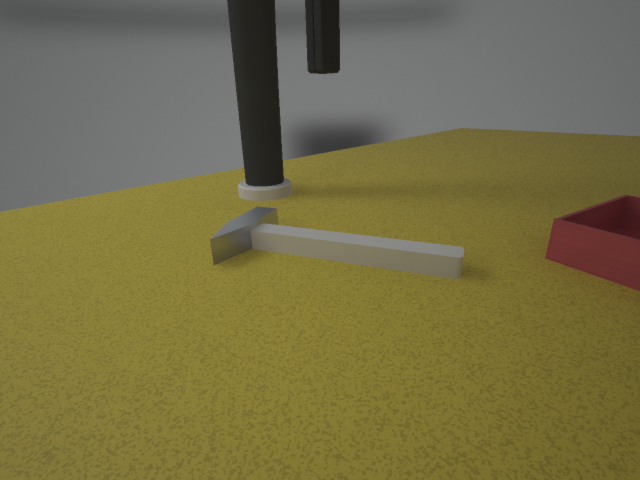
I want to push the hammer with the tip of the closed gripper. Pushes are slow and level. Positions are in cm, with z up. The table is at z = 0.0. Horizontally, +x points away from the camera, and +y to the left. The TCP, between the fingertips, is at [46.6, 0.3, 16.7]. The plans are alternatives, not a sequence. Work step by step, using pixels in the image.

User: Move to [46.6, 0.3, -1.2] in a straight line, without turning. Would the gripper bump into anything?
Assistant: Path of the gripper's tip: [323, 73] to [330, 350]
Height above the table: 16.7 cm to -1.2 cm
After 16.8 cm, a finger hits the table at [336, 334].
Answer: Yes.

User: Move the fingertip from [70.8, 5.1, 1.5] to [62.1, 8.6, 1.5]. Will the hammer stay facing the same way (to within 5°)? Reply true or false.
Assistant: Center of mass: [258, 232]
Path: [288, 211] to [248, 236]
The line of the push goes through the center of mass.
That leaves almost no lever to turn it.
Answer: true

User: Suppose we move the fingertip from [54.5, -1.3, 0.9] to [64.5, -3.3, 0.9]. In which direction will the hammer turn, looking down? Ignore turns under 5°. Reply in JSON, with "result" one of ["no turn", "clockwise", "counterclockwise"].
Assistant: Center of mass: [258, 232]
Path: [345, 272] to [357, 231]
Looking along the push, its line passes 10.8 cm right of the center of mass.
Pushing on the right turns it counterclockwise.
Answer: {"result": "counterclockwise"}

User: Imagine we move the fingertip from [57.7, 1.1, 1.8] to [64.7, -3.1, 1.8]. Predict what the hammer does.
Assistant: Center of mass: [258, 232]
Path: [318, 249] to [355, 223]
Looking along the push, its line passes 9.0 cm right of the center of mass.
Pushing on the right turns it counterclockwise.
Answer: It slides, and turns counterclockwise by about 35° (seen from above).

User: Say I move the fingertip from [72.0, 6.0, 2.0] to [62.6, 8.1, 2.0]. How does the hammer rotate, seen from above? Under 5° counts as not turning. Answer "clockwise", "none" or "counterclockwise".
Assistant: Center of mass: [258, 232]
Path: [281, 205] to [253, 231]
The line of the push goes through the center of mass.
That leaves almost no lever to turn it.
Answer: none
